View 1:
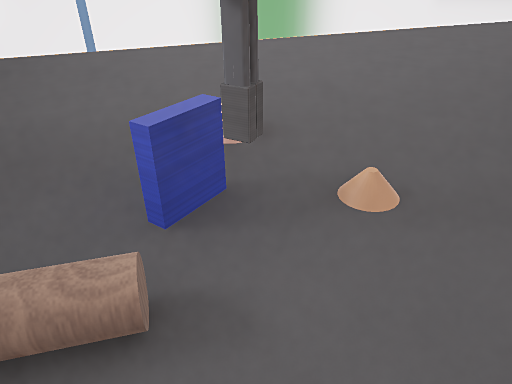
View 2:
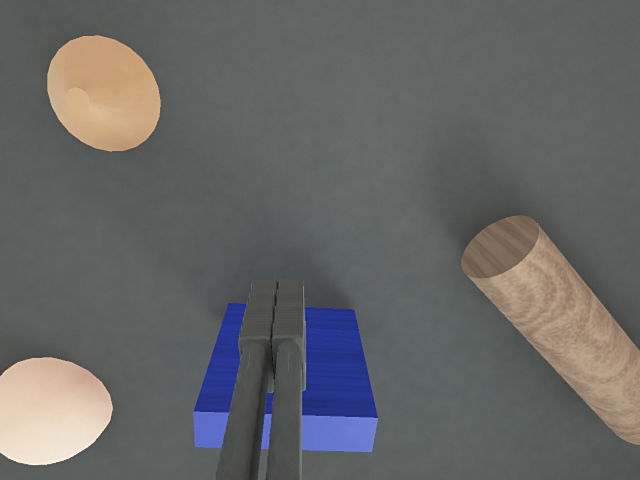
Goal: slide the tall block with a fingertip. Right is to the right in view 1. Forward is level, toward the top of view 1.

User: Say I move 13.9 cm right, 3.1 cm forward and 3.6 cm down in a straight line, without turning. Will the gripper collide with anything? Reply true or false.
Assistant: false
